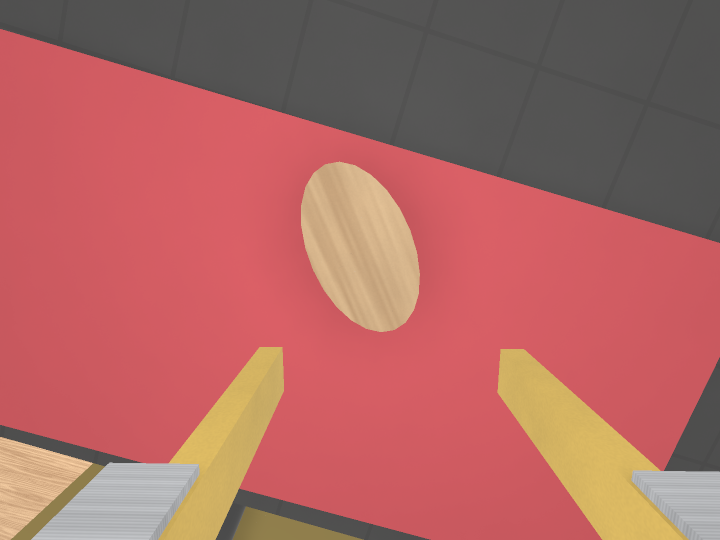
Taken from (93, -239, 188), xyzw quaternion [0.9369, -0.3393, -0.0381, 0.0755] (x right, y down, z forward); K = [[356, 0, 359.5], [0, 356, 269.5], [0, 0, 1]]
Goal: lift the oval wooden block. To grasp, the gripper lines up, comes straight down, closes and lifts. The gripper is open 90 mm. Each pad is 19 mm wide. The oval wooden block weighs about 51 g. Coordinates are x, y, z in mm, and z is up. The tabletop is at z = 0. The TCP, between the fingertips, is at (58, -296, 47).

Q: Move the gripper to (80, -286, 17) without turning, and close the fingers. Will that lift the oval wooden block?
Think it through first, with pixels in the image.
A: Open fingertips: (317, 300) and (500, 301)
Their height above the table: 17 mm
Way in: clear.
The fingers overlap it by 12 mm from their tips.
They meet a corner or a slope.
That's too steep for friction to hold.
Answer: No.

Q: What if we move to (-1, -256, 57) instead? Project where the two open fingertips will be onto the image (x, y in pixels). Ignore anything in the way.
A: (101, 396) and (325, 398)
